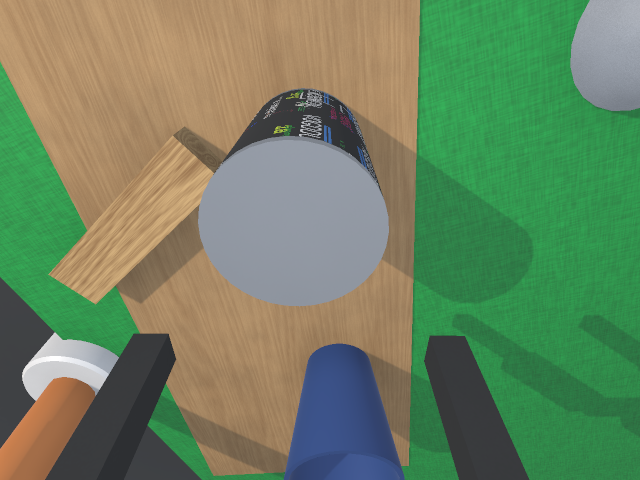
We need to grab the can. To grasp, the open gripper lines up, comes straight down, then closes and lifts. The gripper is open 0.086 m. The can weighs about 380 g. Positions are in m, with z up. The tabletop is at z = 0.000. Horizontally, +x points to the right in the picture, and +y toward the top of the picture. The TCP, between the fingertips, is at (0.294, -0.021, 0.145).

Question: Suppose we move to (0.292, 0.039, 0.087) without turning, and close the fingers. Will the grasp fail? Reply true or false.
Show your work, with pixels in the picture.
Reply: Open fingertips: (189, 125) and (408, 126)
Their height above the table: 0.087 m
Way in: clear.
The fingers overlap it by 0.023 m from their tips.
They meet a corner or a slope.
That's too steep for friction to hold.
Answer: true
